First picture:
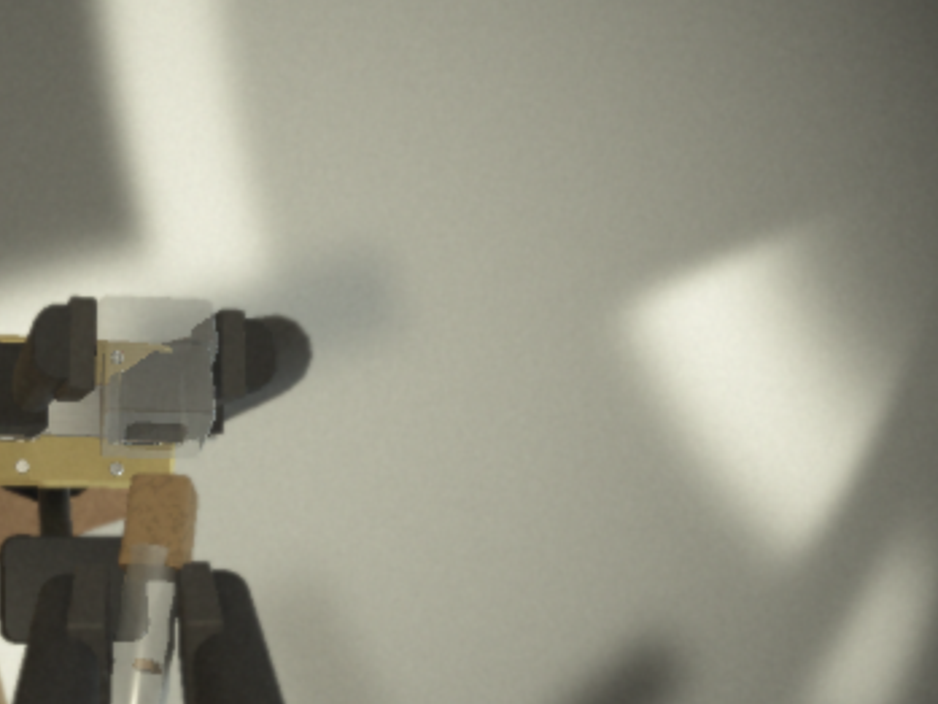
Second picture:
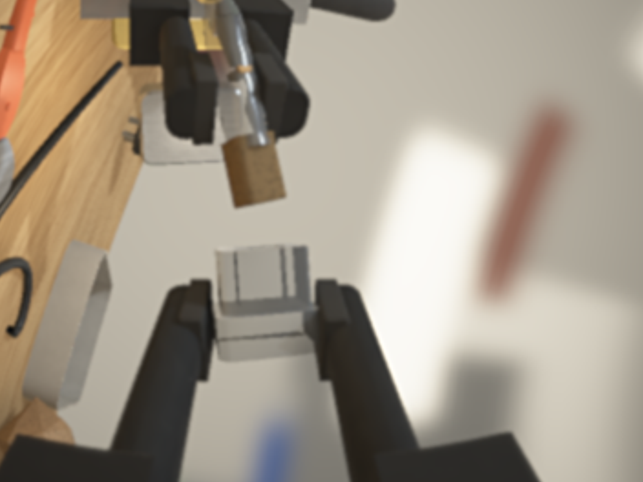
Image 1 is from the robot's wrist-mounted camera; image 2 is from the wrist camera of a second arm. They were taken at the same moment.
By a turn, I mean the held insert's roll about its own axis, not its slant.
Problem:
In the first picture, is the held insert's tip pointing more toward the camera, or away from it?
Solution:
away
